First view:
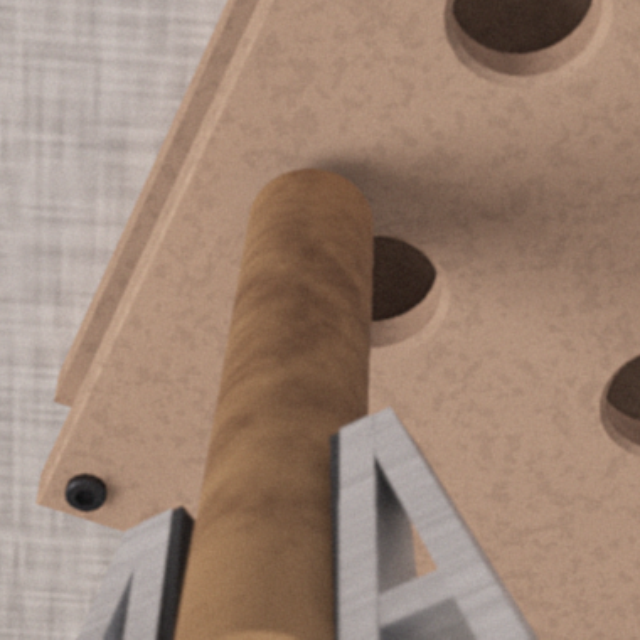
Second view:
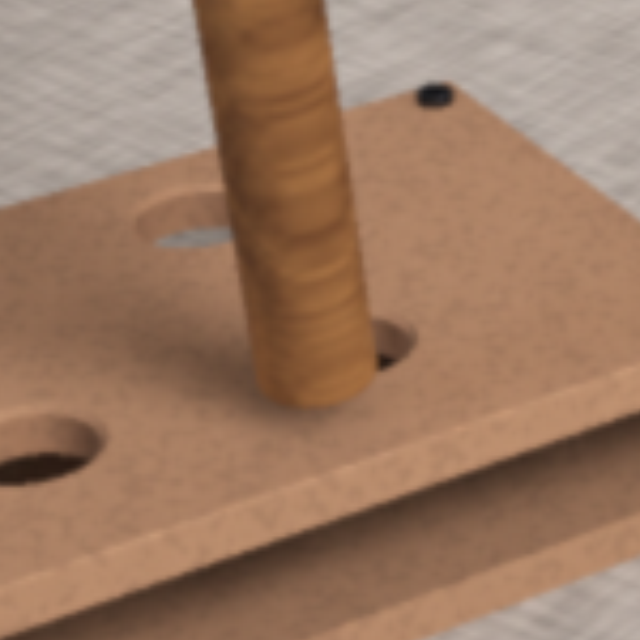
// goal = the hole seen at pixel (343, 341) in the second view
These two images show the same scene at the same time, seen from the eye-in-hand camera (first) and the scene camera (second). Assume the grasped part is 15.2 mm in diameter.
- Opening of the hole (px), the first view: (373, 297)
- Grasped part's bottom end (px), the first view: (310, 225)
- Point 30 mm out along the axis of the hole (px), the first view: (382, 450)
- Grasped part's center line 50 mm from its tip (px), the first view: (288, 451)
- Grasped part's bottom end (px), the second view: (317, 370)
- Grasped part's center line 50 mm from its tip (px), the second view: (265, 42)
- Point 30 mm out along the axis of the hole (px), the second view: (324, 139)
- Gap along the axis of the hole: 5.2 mm
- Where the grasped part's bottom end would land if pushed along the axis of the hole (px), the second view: (320, 405)
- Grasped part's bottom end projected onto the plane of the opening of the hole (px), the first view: (310, 203)
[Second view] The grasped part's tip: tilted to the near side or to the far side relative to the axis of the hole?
Far side
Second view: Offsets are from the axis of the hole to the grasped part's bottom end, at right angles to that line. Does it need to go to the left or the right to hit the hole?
right
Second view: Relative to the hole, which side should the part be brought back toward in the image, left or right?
Right
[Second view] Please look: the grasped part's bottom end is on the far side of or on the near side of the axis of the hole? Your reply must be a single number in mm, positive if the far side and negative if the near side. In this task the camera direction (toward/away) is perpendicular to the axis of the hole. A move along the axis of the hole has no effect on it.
-15.8
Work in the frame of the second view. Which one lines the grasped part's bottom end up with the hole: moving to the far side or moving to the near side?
Far side
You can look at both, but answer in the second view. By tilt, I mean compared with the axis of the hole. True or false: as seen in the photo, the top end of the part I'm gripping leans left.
True
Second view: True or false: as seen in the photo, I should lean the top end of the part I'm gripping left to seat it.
False
